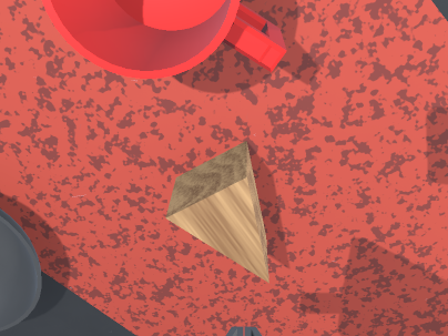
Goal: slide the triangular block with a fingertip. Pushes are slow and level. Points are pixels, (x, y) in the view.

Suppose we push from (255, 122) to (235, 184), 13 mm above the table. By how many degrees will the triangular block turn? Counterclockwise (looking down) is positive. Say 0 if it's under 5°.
0

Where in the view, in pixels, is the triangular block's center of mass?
(229, 206)

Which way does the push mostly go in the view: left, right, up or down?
down
